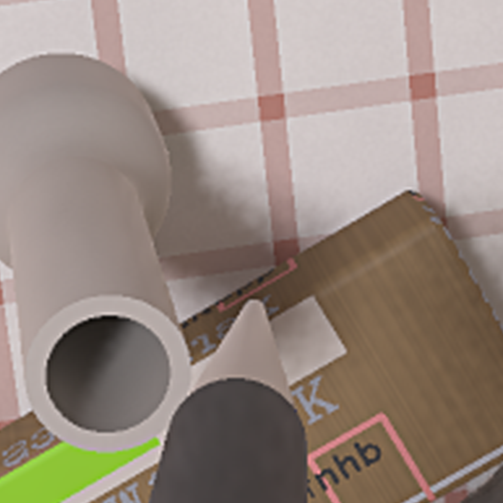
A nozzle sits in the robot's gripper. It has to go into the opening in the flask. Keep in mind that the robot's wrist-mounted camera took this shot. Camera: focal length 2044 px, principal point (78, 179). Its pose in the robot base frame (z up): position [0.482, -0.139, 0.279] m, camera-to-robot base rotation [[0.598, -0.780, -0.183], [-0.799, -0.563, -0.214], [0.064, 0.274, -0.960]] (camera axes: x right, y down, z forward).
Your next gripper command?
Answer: Tilt the nozzle's back end 7° right and 11° farther from the camera, pivoting on its tip. Shift the nozzle 15.9 mm left and 2.7 mm farther from the camera. Then guide it straight in.

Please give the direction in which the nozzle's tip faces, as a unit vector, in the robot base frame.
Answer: [-0.01, -0.23, -0.97]

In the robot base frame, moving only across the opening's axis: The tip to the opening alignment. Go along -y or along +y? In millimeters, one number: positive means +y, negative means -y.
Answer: 7.0

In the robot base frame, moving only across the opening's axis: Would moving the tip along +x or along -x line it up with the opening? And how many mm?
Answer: -x, 14.5 mm

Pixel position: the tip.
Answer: (254, 309)

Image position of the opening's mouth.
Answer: (108, 374)

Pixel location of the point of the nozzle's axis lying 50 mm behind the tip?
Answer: (237, 437)

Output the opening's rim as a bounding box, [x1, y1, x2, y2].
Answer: [45, 315, 170, 432]

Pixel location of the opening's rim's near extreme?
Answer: (89, 318)

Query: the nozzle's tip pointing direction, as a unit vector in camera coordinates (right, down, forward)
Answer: [0.11, -0.13, 0.99]

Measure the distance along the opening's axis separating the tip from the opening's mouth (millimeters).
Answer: 2.2 mm

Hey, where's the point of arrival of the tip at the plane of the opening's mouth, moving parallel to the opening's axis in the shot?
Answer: (251, 302)
